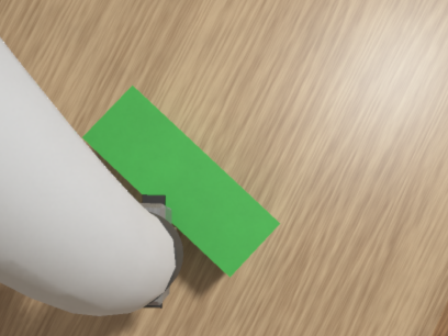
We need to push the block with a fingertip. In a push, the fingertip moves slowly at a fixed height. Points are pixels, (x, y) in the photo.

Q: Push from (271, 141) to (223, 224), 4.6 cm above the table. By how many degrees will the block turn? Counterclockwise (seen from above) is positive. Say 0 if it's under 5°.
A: -24
